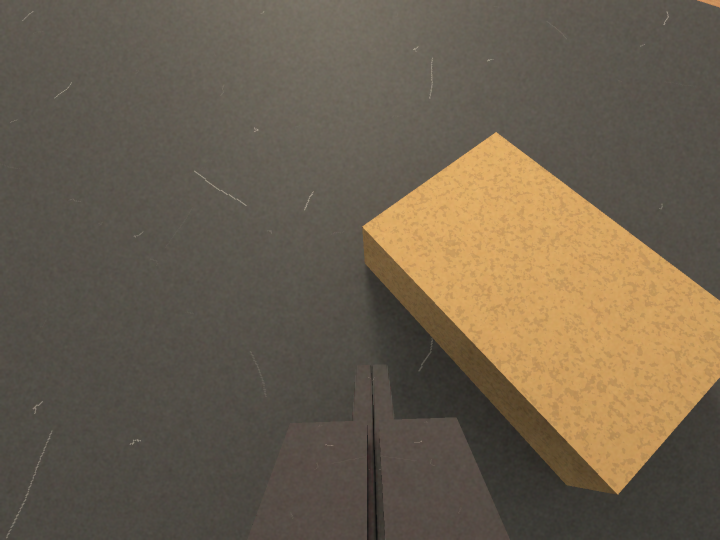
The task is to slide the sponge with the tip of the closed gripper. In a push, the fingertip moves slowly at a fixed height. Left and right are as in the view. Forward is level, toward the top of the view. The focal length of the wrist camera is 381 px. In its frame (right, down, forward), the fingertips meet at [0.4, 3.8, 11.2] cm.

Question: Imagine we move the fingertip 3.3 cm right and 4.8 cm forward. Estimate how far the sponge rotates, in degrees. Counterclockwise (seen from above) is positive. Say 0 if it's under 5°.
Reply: -32

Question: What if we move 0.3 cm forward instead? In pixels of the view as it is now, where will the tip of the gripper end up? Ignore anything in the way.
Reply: [373, 388]

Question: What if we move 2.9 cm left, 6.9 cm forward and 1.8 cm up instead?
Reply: [281, 175]

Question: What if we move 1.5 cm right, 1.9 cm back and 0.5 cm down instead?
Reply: [425, 469]
